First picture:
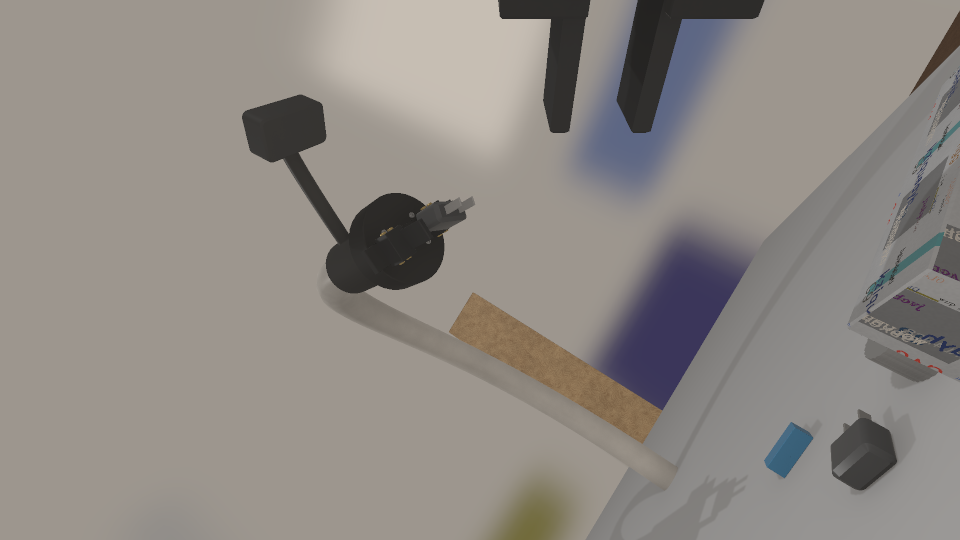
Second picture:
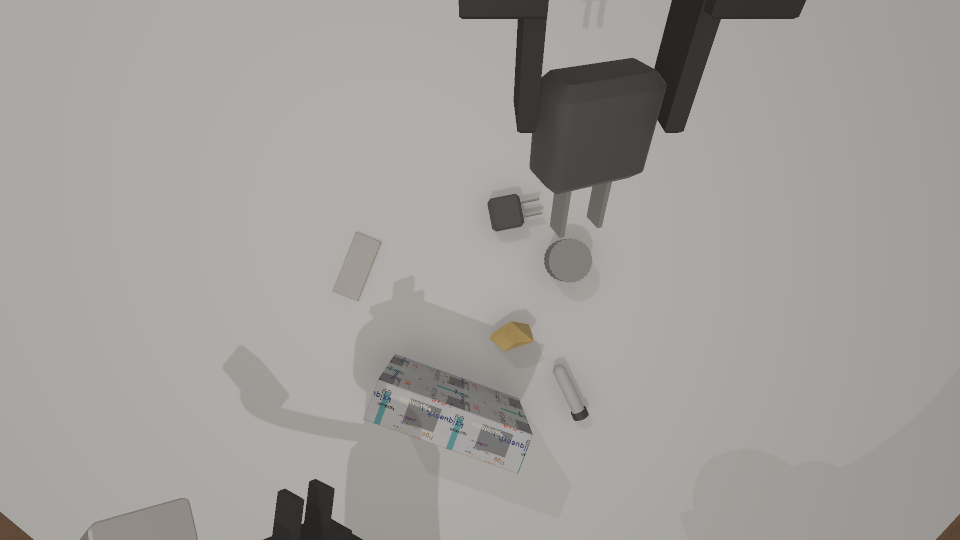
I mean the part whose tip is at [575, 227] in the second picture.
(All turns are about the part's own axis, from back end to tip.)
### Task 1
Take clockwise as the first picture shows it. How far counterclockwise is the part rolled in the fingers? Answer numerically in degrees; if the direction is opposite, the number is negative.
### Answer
-21
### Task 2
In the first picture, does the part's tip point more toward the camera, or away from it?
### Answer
toward
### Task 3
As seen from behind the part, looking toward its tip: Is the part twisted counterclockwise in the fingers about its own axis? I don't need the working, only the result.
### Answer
yes
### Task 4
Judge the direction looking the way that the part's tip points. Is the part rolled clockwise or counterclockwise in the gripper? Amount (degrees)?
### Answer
21 deg counterclockwise
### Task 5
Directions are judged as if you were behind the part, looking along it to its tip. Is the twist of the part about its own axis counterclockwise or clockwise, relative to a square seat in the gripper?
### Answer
counterclockwise
